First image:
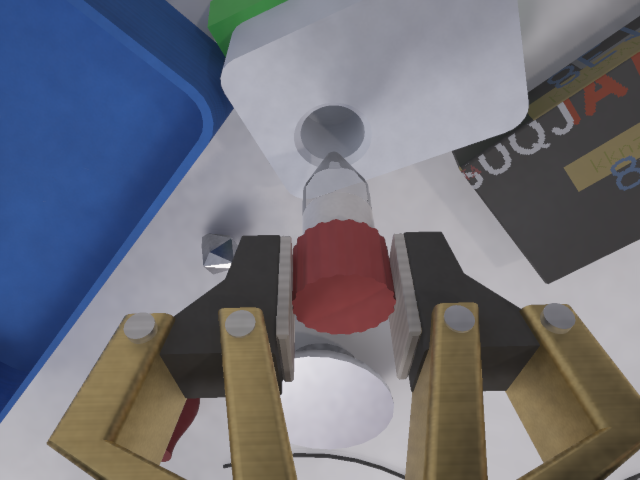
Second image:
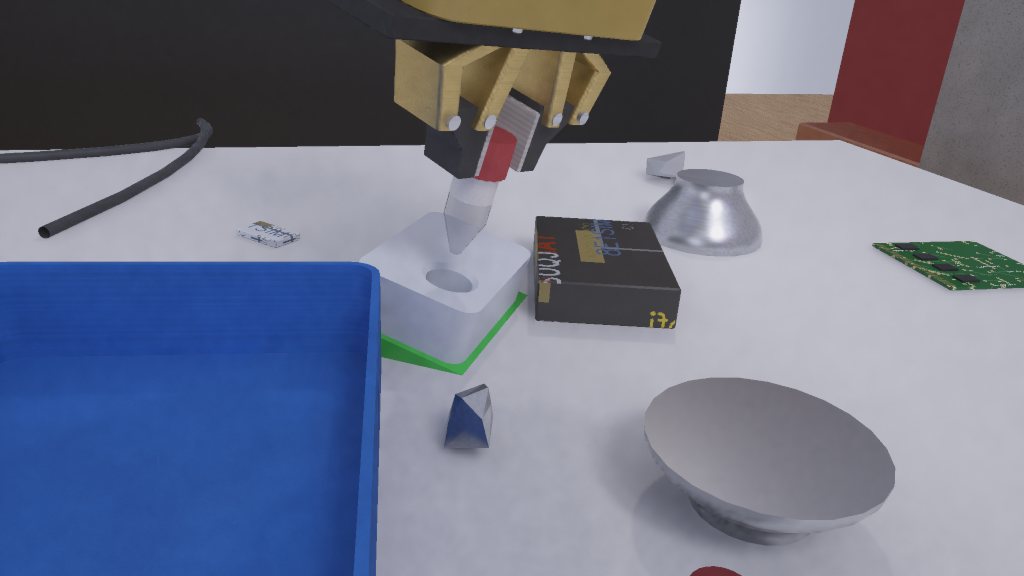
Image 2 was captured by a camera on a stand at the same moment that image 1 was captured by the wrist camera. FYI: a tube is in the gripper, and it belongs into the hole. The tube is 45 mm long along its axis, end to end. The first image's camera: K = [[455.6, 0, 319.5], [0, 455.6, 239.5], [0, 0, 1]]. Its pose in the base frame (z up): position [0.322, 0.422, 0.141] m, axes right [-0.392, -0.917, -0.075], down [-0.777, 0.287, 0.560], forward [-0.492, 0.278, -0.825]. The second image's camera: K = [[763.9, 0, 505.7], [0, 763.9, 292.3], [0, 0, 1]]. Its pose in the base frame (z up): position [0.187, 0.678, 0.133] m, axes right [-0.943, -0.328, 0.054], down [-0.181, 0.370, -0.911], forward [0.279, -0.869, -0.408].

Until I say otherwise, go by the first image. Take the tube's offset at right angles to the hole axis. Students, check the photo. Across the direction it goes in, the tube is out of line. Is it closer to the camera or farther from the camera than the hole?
Closer
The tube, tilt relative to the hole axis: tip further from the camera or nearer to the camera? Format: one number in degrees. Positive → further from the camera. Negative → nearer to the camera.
0
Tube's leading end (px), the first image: (333, 157)
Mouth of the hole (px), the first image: (332, 137)
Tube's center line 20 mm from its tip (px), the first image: (337, 212)
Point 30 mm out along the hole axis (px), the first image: (338, 216)
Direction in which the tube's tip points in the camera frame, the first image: [-0.02, -0.73, 0.68]
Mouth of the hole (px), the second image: (450, 277)
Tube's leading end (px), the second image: (455, 252)
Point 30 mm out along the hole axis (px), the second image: (471, 201)
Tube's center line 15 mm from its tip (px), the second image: (466, 214)
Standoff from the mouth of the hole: 10 mm
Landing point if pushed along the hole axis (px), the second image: (448, 276)
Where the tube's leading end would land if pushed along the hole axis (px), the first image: (331, 135)
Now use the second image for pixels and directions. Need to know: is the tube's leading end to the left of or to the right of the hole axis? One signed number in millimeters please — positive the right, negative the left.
-1
